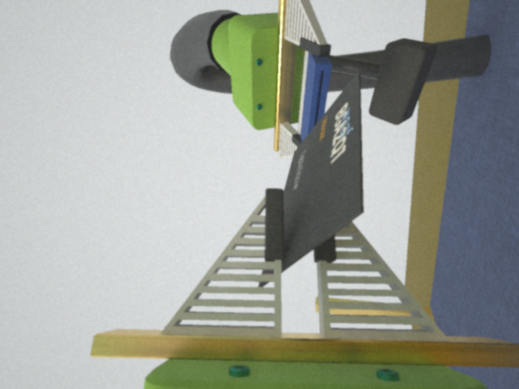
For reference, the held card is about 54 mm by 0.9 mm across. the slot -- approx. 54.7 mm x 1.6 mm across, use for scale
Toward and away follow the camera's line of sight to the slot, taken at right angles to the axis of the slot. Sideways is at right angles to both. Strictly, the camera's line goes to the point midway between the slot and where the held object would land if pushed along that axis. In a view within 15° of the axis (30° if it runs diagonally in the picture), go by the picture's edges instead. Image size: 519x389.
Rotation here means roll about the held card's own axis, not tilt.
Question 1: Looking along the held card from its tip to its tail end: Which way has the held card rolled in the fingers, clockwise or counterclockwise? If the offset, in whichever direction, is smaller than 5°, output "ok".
Counterclockwise
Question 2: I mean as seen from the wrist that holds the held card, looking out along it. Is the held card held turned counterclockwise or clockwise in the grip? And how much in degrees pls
27° clockwise
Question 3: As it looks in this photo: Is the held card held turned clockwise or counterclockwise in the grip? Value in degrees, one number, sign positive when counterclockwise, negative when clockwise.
-27
